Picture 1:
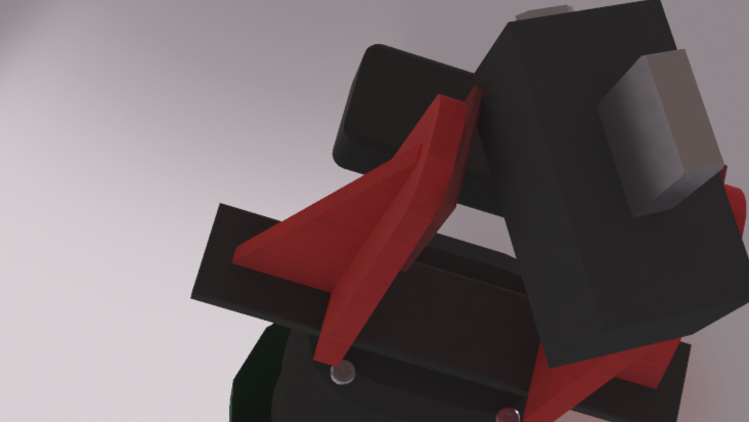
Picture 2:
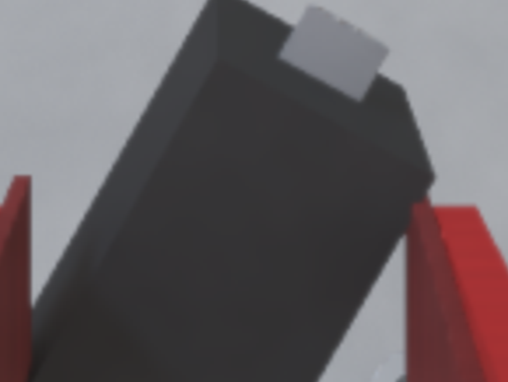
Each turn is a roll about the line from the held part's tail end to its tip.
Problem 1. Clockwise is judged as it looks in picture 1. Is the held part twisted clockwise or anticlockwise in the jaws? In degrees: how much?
anticlockwise, 30°

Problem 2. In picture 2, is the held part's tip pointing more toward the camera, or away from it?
away

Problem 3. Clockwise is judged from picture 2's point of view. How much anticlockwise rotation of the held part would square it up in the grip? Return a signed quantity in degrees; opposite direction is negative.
30

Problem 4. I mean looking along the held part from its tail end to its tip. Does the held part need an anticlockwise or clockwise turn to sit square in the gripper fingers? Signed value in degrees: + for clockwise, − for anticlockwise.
-30
